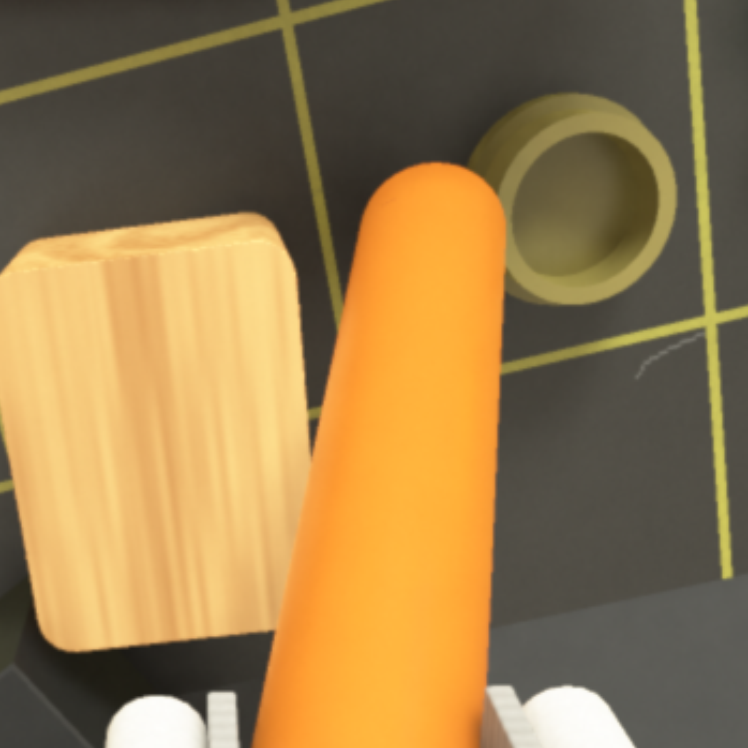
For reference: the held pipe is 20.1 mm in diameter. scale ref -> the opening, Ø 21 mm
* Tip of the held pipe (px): [432, 235]
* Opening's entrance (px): [585, 211]
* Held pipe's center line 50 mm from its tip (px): [407, 429]
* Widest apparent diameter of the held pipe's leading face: 147 px
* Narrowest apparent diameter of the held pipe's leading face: 137 px
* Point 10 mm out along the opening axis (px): [603, 218]
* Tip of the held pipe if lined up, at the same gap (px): [599, 217]
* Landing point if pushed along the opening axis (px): [424, 228]

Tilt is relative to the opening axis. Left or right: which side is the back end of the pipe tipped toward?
Left

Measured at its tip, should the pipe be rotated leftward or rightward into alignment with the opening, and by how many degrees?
Leftward, 10°

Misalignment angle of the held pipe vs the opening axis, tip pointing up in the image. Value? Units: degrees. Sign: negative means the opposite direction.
18

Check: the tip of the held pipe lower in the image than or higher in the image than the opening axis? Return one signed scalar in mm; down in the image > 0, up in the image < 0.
2

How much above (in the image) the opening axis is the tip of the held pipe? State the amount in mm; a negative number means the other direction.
-2
